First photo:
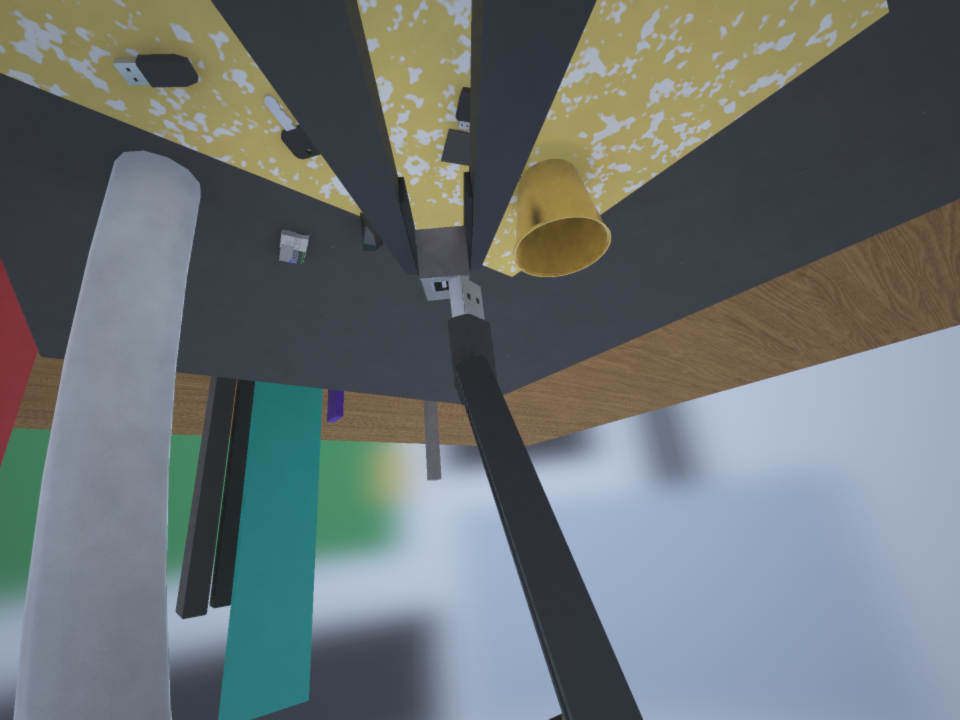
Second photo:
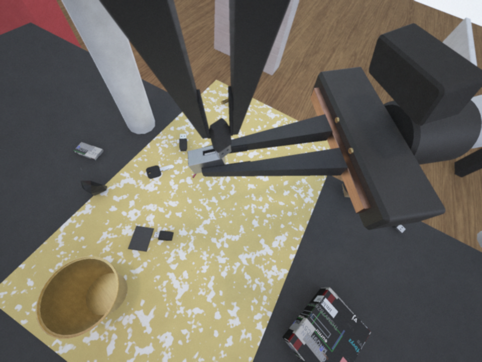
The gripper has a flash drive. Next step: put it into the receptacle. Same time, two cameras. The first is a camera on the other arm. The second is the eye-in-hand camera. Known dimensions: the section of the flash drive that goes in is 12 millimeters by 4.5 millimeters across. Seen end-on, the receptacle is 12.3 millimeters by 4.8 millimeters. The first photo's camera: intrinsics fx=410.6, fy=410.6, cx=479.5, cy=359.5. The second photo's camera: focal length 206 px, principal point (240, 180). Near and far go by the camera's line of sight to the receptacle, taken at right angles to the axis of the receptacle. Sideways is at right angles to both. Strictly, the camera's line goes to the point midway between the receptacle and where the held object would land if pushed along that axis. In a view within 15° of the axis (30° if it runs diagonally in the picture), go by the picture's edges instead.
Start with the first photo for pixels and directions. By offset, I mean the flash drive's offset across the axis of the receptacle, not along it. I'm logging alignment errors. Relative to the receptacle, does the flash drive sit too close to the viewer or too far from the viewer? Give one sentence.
It sits too close to the viewer.
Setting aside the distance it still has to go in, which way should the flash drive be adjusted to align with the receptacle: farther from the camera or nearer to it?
Farther
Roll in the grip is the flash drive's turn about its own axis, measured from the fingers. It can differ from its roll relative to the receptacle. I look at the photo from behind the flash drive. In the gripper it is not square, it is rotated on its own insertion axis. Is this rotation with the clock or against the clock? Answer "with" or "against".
against
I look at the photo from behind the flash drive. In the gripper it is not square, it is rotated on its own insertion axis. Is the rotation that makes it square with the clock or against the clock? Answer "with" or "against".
with
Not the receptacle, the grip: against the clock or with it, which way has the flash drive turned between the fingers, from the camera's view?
against
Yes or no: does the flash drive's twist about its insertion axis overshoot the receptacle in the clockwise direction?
No
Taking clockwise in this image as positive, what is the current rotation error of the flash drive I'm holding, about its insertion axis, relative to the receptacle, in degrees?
-31°
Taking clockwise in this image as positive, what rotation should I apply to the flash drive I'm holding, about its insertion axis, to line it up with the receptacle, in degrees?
+31°
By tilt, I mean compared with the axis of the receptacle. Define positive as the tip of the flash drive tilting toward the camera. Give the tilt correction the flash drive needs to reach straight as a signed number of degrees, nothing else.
8
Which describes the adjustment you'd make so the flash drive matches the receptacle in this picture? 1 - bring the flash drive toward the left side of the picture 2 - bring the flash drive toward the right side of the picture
1
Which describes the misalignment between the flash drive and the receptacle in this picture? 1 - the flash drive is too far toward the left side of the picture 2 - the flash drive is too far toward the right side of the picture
2
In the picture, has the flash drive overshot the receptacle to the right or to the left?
It has overshot to the right.
